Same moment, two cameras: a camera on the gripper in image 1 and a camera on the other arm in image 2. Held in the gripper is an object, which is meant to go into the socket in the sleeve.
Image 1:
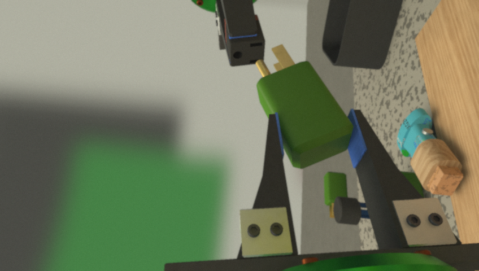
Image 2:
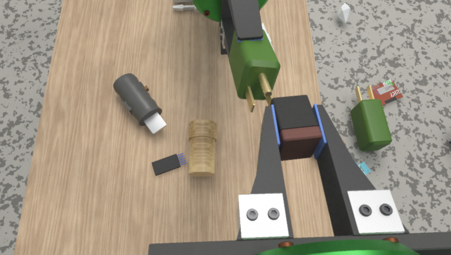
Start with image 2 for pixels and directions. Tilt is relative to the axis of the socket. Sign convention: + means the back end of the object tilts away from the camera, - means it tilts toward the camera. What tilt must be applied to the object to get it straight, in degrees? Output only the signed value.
-11
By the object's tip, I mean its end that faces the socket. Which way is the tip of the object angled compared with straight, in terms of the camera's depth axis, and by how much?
Toward the camera, 11°
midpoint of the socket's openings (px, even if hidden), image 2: (285, 108)
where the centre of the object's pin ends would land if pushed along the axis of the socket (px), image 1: (264, 43)
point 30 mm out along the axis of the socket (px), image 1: (256, 91)
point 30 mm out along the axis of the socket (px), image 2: (273, 67)
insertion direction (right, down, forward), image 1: [-0.15, -0.82, 0.56]
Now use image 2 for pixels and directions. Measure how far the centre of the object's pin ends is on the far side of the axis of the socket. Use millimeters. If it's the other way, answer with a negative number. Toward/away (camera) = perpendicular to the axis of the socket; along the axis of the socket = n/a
+7
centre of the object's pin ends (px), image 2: (265, 102)
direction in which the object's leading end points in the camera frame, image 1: [-0.34, -0.78, 0.53]
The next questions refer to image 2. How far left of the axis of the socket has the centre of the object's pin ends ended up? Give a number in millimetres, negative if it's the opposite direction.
+10
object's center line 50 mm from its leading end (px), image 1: (309, 126)
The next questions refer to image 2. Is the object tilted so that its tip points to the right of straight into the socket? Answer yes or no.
yes
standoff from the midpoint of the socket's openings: 13 mm
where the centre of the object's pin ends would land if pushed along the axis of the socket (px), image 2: (270, 120)
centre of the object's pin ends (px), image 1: (269, 58)
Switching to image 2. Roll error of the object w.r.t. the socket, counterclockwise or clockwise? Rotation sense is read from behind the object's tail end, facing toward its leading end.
counterclockwise
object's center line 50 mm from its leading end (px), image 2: (249, 55)
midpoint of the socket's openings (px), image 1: (247, 54)
